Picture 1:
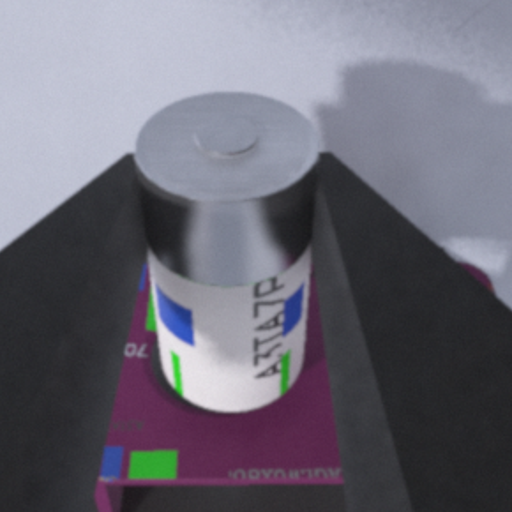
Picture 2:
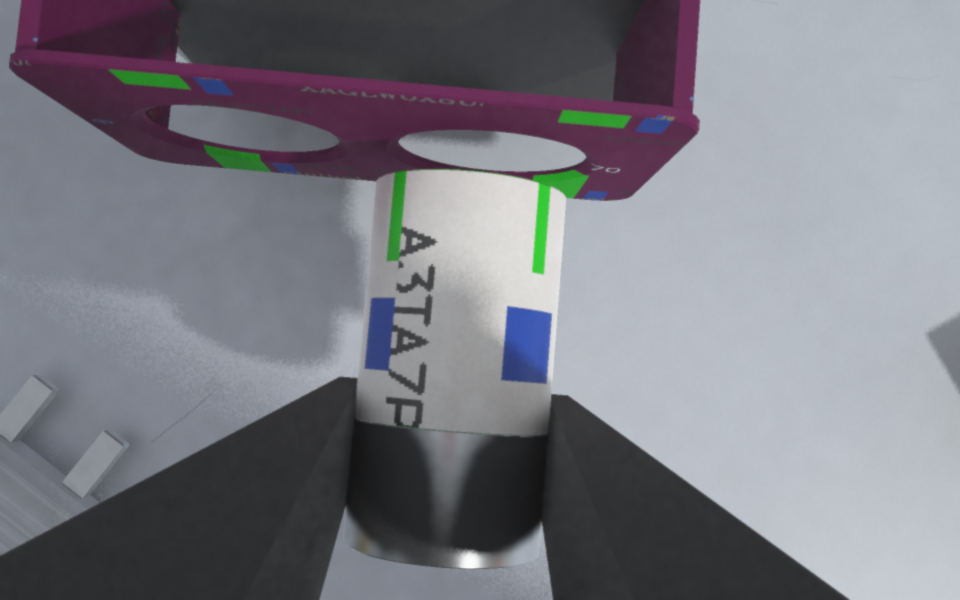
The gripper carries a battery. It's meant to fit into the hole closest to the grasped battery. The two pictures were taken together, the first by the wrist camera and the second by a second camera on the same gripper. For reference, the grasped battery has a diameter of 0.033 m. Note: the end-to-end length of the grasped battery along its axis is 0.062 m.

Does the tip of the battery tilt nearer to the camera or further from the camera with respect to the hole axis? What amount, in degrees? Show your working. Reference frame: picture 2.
If it were straight, the battery would be seen about 79° from end-on
It's seen about 78° from end-on
Its tail end leans 79 - 78 = 1° nearer to the camera, so its tip points further from the camera
=> 1° further
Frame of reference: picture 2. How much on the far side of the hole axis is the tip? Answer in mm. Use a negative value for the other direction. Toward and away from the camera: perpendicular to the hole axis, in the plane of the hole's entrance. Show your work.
Picture 2: tip at (471, 190), hole at (491, 159)
Picture 1: tip at (232, 351), hole at (220, 349)
Let g be the gap along the axis, d the offset away from picture 2's camera, and s the offset to the right in picture 2
s ≈ -3.1 mm
In picture 2 it looks 5.7 mm out along the axis: 0.97 g + 0.23 d = 5.7
In picture 1 it looks -0.5 mm out along the axis: 0.62 g + 0.79 d + 0.03 s = -0.5
Solving: g = 7.4 mm, d = -6.3 mm
=> -6.3
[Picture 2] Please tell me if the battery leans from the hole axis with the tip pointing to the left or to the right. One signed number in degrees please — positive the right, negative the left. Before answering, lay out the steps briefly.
Tip at (471, 190)
50 mm back along its center line: (446, 481)
If it were straight, that would be at (446, 480)
The difference has a component of 0.0 px to the right
At about 5.9 px/mm, that's 0.0 / 5.9 = 0.0 mm
Its tail end leans asin(0.0 / 50) = 0° that way
=> 0
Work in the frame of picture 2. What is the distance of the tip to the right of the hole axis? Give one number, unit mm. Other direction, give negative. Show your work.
Tip at (471, 190), hole at (491, 159)
Gap along the axis ≈ 7.3 mm
Pushed straight in, it lands at (474, 149)
Its miss has a component of 17.6 px to the left
Scale that way ≈ 5.62 px/mm
Offset = 17.6 / 5.62 = 3.1 mm
=> -3.1
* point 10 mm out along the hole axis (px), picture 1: (218, 323)
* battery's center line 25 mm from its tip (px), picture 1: (230, 278)
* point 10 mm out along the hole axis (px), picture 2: (487, 213)
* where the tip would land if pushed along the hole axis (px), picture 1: (232, 370)
